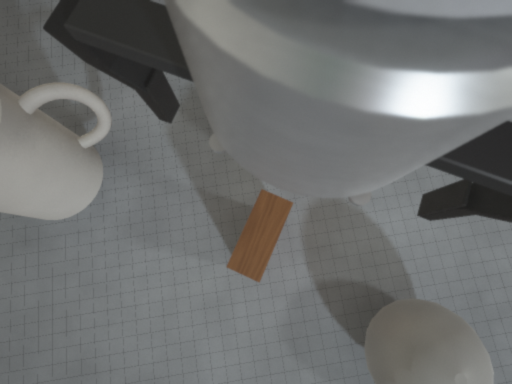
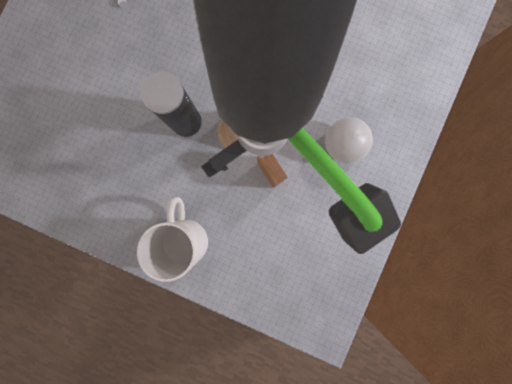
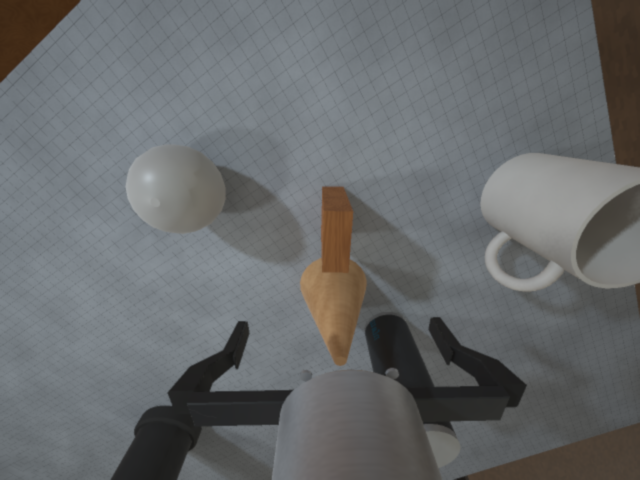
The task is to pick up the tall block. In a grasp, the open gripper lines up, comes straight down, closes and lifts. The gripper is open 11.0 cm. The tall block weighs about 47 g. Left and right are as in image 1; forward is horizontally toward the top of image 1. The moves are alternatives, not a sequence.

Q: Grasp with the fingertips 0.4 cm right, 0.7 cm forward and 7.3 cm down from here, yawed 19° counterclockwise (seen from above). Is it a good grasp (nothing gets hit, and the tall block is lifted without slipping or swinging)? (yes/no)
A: no

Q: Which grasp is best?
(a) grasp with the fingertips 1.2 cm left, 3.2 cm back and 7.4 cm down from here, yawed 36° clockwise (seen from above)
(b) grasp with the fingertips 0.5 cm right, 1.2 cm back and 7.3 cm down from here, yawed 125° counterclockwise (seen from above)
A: (a)

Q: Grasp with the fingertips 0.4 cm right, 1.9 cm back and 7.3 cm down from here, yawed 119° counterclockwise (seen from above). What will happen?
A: A finger catches its edge, and pushes it aside.

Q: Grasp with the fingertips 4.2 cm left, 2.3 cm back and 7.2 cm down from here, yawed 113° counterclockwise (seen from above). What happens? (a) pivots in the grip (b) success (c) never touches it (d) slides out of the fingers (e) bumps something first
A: c

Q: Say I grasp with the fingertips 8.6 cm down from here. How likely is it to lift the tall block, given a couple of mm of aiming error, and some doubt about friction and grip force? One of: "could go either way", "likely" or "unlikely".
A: unlikely

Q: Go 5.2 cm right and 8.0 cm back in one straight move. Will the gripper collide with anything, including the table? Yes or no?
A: No
